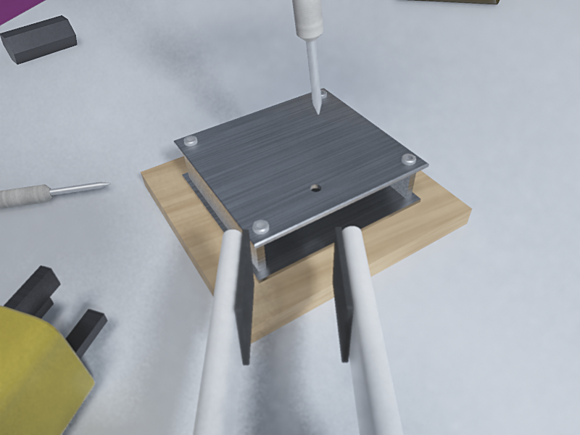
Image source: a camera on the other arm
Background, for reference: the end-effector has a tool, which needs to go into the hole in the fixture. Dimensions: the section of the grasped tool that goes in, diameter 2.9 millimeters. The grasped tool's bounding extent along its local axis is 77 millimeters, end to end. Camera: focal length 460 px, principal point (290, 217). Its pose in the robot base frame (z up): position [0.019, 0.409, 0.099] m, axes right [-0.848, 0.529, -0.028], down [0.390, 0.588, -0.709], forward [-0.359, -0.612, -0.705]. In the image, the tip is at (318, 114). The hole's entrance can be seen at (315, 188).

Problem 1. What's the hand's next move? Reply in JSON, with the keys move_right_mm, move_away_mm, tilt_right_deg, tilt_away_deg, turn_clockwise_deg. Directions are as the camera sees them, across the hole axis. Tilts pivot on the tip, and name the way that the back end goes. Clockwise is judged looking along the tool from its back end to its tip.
{"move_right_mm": -0.4, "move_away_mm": -7.2, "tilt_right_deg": 6, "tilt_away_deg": 2, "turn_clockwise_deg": 0}

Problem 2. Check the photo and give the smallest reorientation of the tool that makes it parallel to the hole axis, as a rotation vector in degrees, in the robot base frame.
[-2, -6, 0]

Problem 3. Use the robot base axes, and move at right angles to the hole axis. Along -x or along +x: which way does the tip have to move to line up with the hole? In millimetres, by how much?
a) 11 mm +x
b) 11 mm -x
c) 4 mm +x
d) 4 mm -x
c

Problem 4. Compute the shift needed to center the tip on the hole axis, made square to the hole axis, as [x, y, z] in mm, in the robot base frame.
[4.5, 5.7, 0.0]

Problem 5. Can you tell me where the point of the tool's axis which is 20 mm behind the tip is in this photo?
(312, 58)

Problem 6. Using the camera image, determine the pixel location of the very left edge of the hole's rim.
(310, 188)

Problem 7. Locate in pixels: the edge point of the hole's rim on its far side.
(315, 184)

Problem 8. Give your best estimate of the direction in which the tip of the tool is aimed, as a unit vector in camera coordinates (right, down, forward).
[0.13, 0.68, 0.72]

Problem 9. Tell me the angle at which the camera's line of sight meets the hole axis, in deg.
49

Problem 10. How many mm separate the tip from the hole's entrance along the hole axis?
26 mm

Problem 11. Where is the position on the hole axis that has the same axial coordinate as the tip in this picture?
(316, 126)

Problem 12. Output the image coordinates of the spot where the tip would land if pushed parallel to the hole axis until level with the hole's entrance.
(317, 175)
